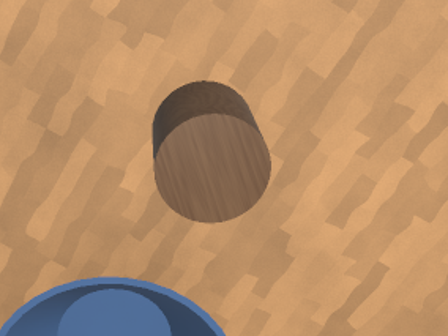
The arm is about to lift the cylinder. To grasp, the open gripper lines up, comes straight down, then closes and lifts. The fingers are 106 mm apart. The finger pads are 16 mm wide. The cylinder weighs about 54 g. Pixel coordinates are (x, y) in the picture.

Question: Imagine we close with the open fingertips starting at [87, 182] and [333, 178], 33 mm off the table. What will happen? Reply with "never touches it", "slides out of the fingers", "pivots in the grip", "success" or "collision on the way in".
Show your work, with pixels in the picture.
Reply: Way in: clear.
The fingers overlap it by 19 mm from their tips.
Width at the pads: 46 mm
Once gripped, the pads press on it about 5° from head-on.
Weight: about 54 g
Center of mass: [207, 149], 12 mm horizontally from the middle of where it's gripped
The pads can hold that.
Answer: success
